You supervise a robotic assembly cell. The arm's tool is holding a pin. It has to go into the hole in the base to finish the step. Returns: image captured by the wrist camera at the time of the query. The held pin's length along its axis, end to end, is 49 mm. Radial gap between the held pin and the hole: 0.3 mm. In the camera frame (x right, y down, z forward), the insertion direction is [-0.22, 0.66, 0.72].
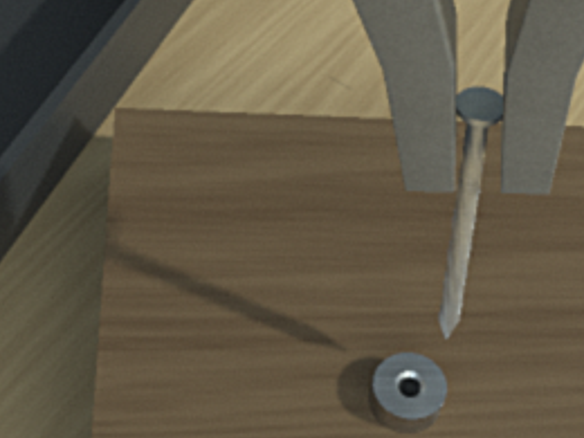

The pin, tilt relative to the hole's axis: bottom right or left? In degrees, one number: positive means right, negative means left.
7
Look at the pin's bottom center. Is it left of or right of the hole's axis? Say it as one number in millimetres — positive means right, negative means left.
3.0
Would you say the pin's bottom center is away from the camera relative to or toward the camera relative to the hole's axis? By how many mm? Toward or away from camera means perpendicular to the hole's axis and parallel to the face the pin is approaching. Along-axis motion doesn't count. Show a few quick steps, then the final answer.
Bottom at (446,337), hole at (410,385)
Gap along the axis ≈ 8.2 mm
Pushed straight in, it lands at (436,365)
Its miss has a component of 27.3 px away from the camera
Scale that way ≈ 5.46 px/mm
Offset = 27.3 / 5.46 = 5.0 mm
So: Away, 5.0 mm
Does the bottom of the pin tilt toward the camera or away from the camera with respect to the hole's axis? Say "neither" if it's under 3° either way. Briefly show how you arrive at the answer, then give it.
Bottom at (446,337)
30 mm back along its center line: (466,204)
If it were straight, that would be at (485,223)
The difference has a component of 13.1 px away from the camera
At about 5.56 px/mm, that's 13.1 / 5.56 = 2.4 mm
Its back end leans asin(2.4 / 30) = 5° that way, so its bottom points toward the camera
So: Toward
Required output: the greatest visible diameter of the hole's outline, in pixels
24 px
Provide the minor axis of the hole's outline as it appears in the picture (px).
21 px
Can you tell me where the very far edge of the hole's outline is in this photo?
(413,375)
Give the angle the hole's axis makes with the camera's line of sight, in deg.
31°
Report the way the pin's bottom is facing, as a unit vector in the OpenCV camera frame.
[-0.12, 0.74, 0.66]
